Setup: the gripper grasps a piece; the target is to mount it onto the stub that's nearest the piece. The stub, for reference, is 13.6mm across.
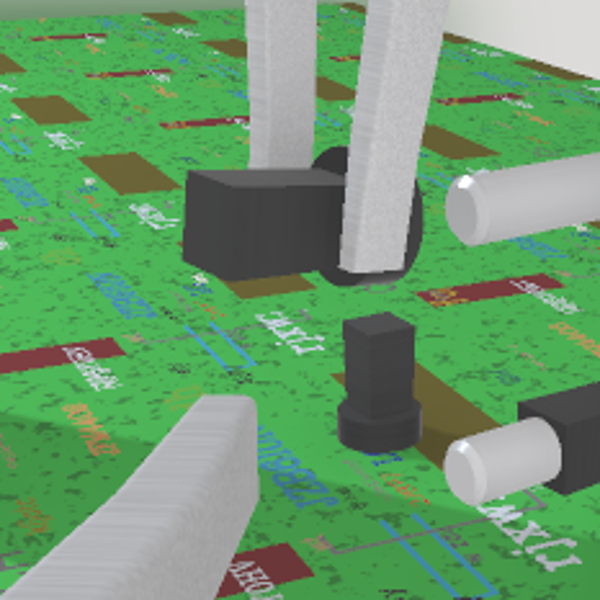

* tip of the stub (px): (460, 212)
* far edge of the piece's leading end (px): (343, 221)
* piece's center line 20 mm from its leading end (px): (289, 220)
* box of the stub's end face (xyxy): [444, 185, 477, 238]
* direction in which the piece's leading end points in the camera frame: [0.75, -0.07, 0.66]
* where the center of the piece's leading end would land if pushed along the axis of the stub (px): (461, 199)
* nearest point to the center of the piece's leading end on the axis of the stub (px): (382, 227)

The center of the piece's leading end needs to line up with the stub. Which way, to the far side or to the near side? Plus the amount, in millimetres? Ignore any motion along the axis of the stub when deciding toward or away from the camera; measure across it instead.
far side, 1 mm

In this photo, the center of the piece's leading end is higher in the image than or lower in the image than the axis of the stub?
higher

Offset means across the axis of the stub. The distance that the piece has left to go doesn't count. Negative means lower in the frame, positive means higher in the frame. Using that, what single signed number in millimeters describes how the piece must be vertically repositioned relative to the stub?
-2 mm

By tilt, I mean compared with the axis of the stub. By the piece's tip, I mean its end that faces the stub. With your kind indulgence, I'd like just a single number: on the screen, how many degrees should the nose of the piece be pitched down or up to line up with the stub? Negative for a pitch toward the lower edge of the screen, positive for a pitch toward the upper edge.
+6°

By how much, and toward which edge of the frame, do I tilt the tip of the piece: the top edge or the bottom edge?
6° toward the top edge

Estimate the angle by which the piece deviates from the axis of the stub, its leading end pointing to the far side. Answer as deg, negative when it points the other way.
3

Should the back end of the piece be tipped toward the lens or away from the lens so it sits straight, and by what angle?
Away from the lens, 3°
